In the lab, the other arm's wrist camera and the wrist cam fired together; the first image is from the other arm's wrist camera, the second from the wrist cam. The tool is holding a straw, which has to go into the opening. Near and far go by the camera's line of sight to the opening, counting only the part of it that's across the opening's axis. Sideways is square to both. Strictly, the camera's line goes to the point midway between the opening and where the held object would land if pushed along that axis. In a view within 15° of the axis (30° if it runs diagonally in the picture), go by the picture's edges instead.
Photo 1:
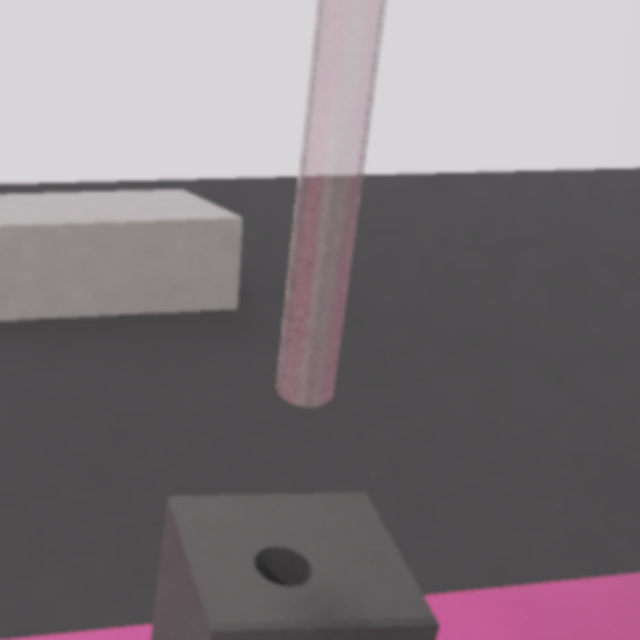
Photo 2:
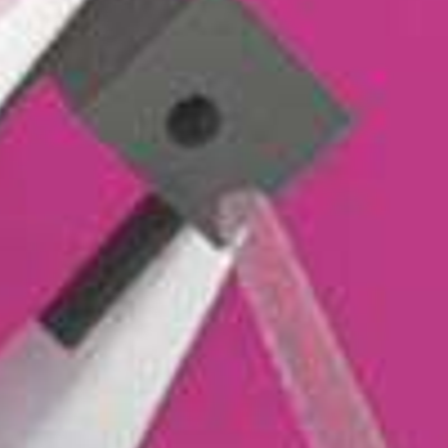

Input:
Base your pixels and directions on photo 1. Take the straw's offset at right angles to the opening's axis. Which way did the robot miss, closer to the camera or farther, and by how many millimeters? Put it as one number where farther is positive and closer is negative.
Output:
-1.8 mm

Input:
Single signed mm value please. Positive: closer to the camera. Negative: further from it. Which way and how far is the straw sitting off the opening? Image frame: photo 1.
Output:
1.8

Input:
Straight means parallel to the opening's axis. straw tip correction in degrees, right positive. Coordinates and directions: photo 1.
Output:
-2

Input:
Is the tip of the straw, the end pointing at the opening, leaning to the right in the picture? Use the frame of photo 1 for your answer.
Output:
Yes

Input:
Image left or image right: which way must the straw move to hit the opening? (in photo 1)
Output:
Image right

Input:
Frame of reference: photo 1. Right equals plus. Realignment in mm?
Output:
0.8 mm

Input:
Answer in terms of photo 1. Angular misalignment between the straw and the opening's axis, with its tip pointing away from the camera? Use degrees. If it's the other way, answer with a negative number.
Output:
7

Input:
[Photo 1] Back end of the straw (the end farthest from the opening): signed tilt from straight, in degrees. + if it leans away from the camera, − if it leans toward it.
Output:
-7°
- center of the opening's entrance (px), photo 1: (282, 566)
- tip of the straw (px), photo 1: (304, 388)
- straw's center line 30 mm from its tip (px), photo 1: (349, 25)
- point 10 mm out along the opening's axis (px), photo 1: (300, 471)
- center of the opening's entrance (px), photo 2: (193, 121)
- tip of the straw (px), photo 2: (243, 214)
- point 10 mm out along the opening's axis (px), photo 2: (231, 168)
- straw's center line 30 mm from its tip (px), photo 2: (328, 404)
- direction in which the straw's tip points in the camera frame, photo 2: [-0.09, -0.39, 0.92]
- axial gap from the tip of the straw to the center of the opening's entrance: 18.9 mm
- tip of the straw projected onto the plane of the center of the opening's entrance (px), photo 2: (171, 122)
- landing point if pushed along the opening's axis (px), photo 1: (271, 577)
